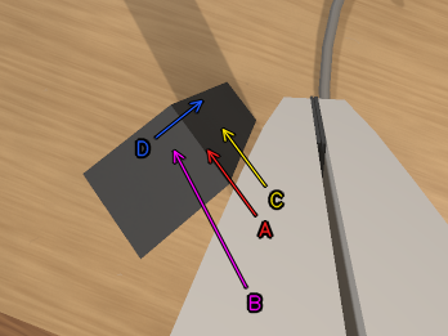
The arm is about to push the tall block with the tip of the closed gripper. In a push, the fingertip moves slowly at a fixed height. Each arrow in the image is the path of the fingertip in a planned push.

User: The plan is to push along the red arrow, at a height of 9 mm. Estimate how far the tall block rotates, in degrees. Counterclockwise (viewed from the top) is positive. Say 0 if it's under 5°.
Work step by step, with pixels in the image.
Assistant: The push goes from (255, 215) to (208, 150).
In the image, it goes mostly up.
The center of mass is at (199, 137). Projected to the push's height, it's at (217, 121).
The push's line passes left of the center of mass.
Pushing up, left of the center of mass, turns it clockwise.
Answer: -26
